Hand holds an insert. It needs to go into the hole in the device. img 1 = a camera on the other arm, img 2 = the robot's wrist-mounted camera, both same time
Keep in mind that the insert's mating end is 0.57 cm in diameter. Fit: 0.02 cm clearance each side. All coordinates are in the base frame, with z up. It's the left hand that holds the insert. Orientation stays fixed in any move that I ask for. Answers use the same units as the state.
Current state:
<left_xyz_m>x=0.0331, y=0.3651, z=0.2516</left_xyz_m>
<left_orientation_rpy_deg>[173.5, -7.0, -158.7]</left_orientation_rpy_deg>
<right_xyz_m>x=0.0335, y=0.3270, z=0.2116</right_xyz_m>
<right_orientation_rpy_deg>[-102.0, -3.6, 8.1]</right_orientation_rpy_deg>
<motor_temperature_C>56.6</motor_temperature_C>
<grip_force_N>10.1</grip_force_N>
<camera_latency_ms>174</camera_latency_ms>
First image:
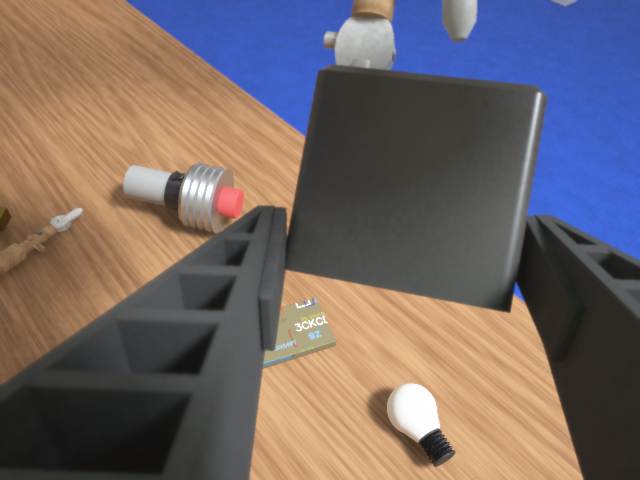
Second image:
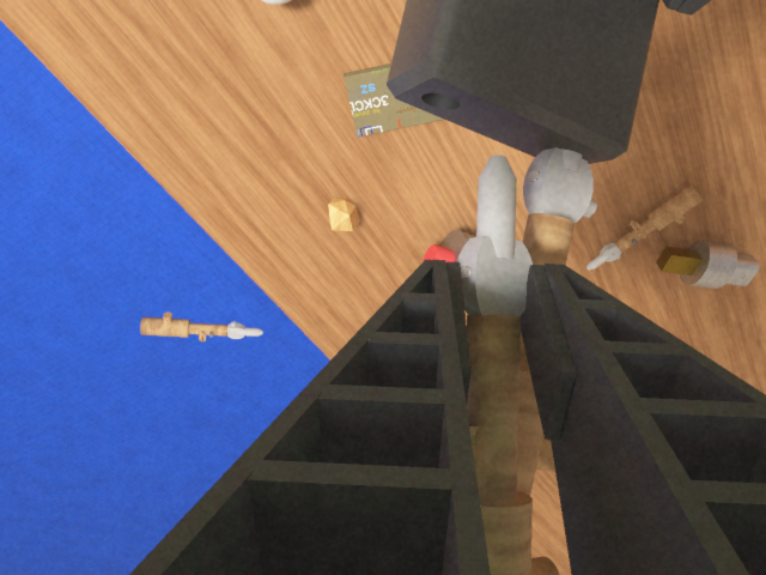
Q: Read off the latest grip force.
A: 10.1 N

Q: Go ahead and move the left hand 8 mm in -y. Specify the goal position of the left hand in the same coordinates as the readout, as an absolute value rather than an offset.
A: x=0.0331, y=0.3571, z=0.2516
